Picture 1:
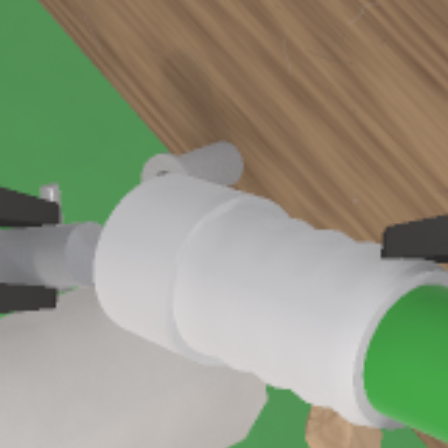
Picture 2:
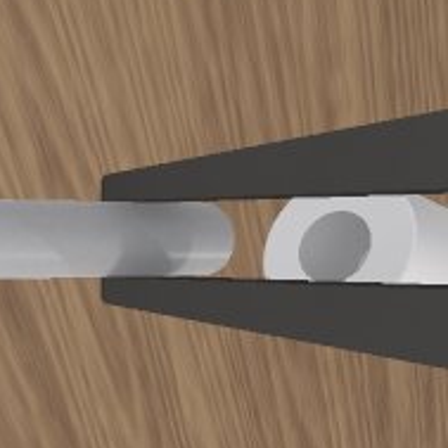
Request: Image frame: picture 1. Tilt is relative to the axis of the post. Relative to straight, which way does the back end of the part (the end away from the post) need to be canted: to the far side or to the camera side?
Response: Far side
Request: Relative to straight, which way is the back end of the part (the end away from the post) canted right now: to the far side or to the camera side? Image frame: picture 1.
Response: Camera side
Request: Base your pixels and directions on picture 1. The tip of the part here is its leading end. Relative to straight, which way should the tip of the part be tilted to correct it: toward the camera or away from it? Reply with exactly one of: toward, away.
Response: toward
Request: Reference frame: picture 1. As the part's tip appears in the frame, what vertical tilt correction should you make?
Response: Tip tilted down
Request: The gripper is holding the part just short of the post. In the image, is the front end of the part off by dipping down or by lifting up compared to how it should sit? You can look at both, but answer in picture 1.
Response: up
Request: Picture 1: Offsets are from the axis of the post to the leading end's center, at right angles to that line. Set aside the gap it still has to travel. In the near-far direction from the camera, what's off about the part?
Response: It's too near the camera.
